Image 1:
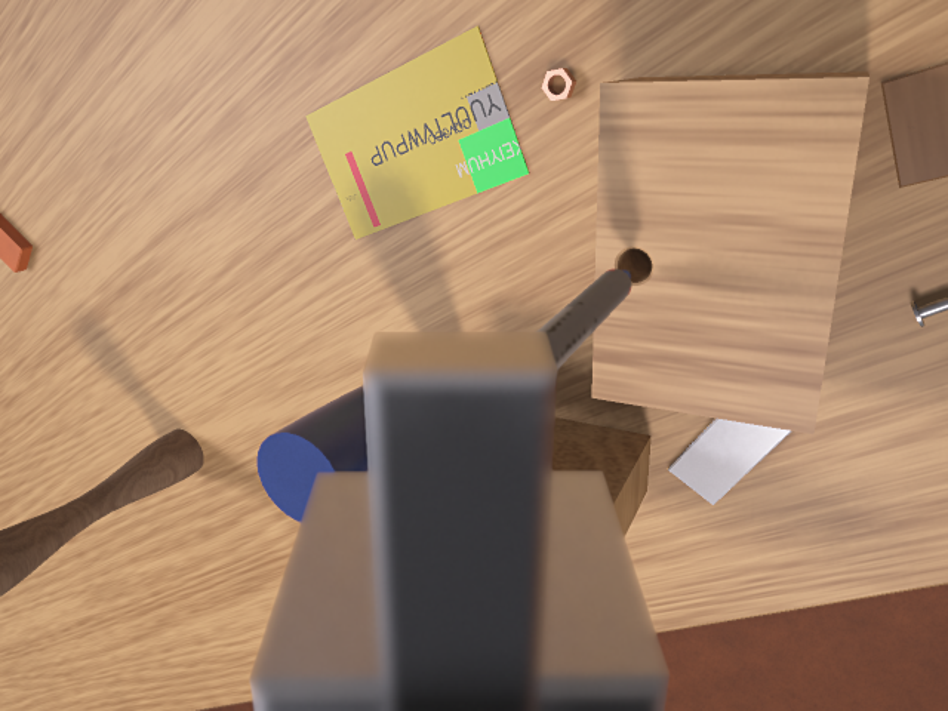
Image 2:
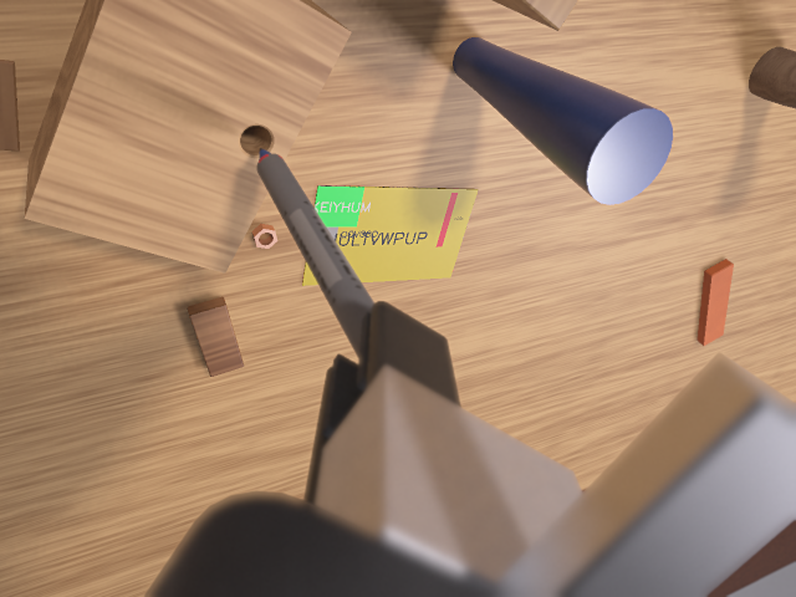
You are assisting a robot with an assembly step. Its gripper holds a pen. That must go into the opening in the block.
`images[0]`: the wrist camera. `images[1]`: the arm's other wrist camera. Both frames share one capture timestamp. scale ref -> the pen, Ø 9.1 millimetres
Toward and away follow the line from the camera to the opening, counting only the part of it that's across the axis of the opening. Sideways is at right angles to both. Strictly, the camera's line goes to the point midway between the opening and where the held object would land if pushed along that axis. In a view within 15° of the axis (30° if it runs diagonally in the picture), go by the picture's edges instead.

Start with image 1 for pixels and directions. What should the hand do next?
It's lined up and straight, so guide it straight in.
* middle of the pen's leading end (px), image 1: (628, 272)
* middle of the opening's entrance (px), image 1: (634, 266)
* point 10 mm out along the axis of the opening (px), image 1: (625, 275)
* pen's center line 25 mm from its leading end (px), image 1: (603, 296)
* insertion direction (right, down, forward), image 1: [0.44, -0.35, 0.83]
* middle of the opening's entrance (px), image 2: (256, 141)
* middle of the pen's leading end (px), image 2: (260, 149)
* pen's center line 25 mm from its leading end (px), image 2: (280, 183)
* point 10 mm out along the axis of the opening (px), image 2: (263, 153)
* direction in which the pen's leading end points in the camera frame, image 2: [-0.40, -0.58, 0.71]
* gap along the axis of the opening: 7 mm
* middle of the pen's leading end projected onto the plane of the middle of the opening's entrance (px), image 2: (256, 141)
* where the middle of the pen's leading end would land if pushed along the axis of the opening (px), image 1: (634, 266)
